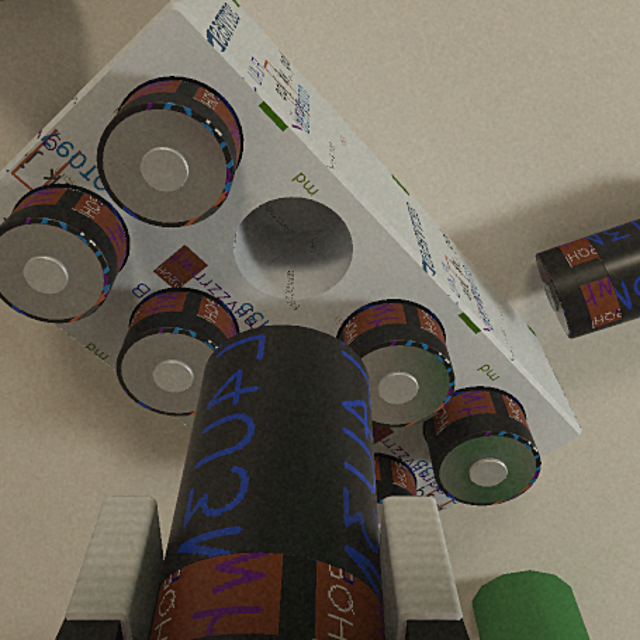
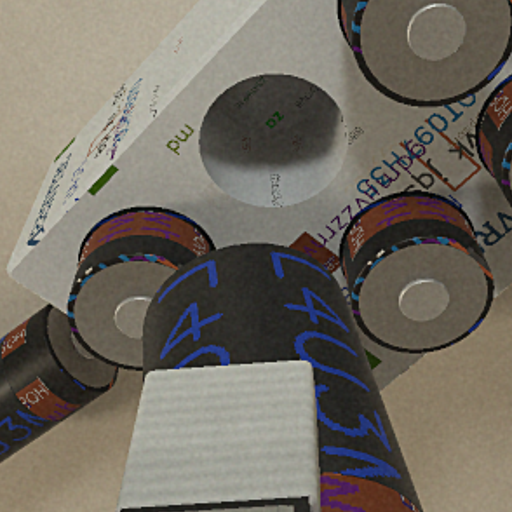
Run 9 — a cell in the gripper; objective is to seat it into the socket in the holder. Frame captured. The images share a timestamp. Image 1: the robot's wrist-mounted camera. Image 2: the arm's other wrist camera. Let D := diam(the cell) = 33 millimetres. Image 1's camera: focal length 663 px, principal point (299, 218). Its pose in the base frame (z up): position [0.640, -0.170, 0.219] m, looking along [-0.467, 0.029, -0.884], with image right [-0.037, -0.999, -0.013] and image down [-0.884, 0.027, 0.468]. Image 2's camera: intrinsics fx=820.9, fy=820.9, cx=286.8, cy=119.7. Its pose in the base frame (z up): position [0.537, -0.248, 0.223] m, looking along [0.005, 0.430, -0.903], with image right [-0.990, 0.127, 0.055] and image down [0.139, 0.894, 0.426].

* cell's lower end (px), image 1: (286, 384)
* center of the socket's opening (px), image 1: (293, 250)
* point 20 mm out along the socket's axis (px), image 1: (291, 289)
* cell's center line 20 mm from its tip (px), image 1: (279, 472)
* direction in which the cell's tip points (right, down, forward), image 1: [0.04, -0.56, 0.83]
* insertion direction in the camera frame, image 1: [0.01, -0.47, 0.88]
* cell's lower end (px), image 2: (246, 327)
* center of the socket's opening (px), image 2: (273, 143)
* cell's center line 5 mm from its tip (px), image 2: (250, 348)
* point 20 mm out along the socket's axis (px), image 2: (277, 186)
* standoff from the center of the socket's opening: 64.1 mm
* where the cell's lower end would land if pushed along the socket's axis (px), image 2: (243, 145)
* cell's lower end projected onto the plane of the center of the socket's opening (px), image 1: (293, 229)

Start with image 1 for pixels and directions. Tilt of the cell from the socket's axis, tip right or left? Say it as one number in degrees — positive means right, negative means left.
1

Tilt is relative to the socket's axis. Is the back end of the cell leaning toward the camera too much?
No

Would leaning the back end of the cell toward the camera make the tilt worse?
No

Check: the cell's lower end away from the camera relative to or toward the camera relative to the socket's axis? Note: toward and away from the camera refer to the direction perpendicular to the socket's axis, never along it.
toward

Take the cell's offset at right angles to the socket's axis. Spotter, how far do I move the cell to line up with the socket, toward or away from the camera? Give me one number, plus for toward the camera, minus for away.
-7.0 mm
